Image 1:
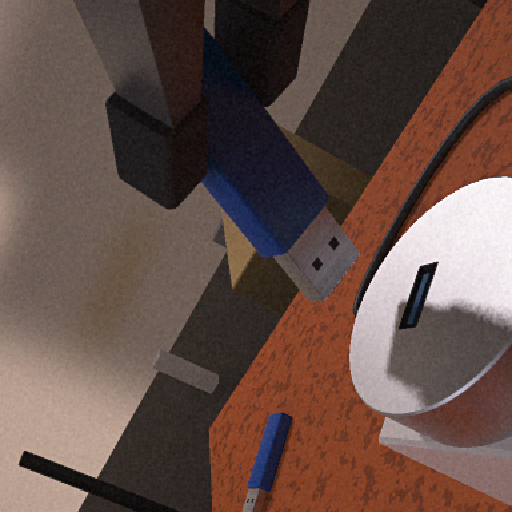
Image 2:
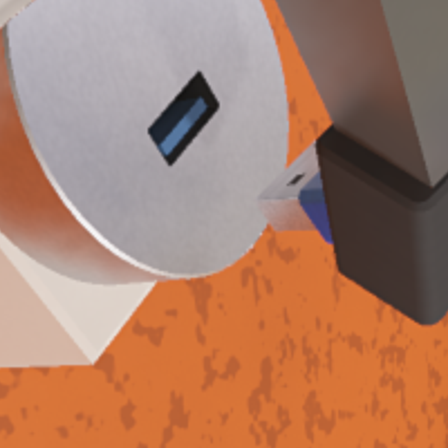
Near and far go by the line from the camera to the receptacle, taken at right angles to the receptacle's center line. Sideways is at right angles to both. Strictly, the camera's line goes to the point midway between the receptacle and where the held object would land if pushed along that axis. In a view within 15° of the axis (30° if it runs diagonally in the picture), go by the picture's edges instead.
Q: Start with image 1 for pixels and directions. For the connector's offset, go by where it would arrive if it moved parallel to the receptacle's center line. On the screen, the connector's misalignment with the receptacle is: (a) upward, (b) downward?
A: (b) downward
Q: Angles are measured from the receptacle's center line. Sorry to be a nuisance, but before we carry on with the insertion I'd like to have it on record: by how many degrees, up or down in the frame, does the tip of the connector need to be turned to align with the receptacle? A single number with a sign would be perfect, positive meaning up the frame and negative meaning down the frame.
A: +20.4°
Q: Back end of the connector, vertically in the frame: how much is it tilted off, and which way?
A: 20.4°, up
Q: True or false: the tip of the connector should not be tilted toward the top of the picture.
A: False
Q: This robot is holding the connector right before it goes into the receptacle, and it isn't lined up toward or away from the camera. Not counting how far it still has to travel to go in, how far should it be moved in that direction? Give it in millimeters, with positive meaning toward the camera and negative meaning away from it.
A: +9 mm
